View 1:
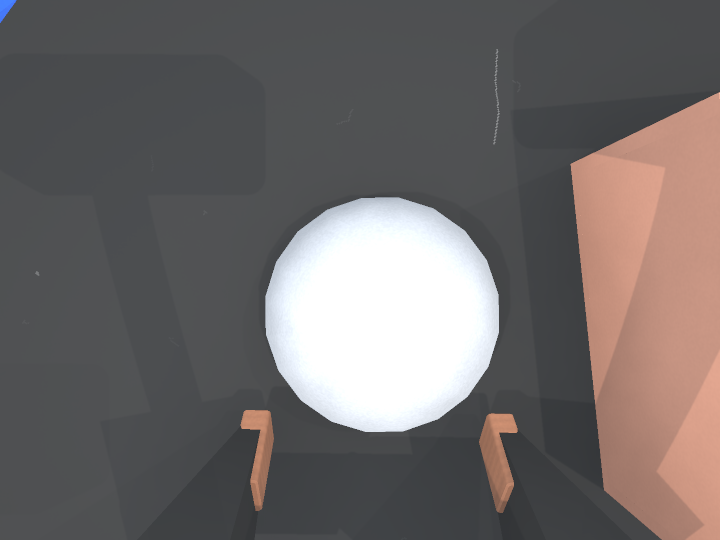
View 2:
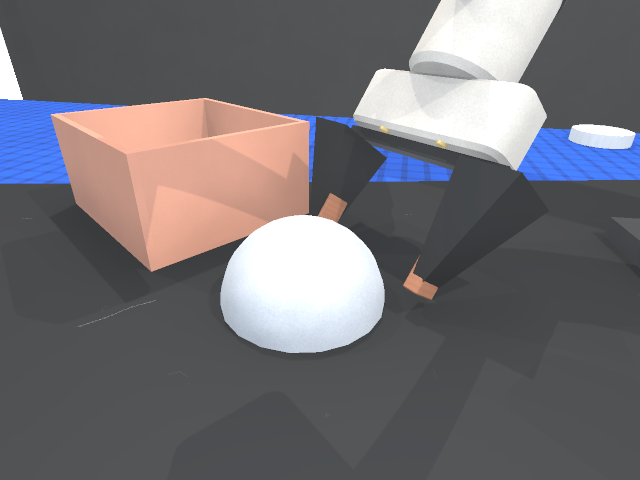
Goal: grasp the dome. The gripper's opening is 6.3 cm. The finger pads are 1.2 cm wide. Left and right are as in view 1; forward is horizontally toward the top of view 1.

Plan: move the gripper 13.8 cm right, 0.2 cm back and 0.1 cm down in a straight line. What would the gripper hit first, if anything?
The dome
